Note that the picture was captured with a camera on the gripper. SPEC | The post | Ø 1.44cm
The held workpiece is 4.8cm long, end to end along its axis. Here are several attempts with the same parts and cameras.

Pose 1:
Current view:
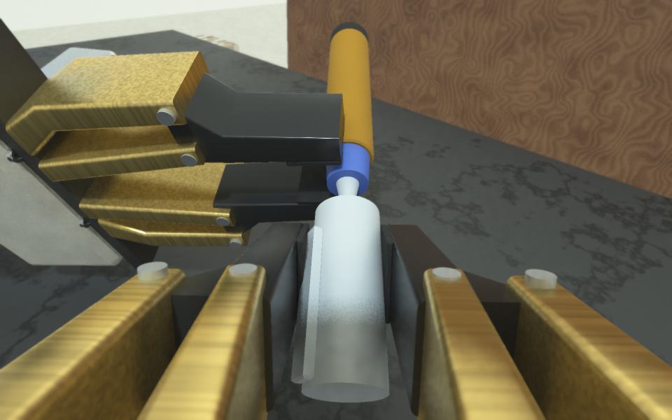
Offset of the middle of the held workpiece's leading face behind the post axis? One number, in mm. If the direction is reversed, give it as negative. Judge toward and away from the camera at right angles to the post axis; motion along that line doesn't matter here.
0.0

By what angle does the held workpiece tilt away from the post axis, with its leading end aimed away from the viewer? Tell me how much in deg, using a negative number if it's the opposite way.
0.0

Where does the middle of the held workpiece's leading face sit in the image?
(347, 215)

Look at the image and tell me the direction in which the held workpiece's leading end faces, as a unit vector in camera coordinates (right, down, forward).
[0.03, -0.79, 0.61]

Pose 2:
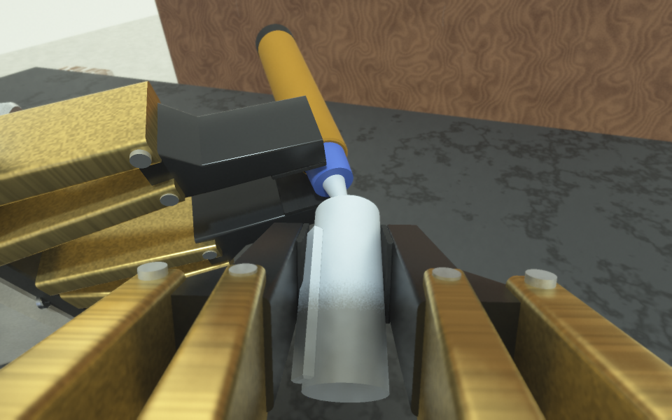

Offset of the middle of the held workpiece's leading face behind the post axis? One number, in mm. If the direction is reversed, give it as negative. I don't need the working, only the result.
0.0

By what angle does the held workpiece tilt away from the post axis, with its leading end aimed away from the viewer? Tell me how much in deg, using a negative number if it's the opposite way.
+5.6

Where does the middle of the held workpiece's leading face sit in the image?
(347, 215)

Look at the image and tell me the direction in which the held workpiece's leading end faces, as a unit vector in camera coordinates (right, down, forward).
[0.03, -0.79, 0.61]
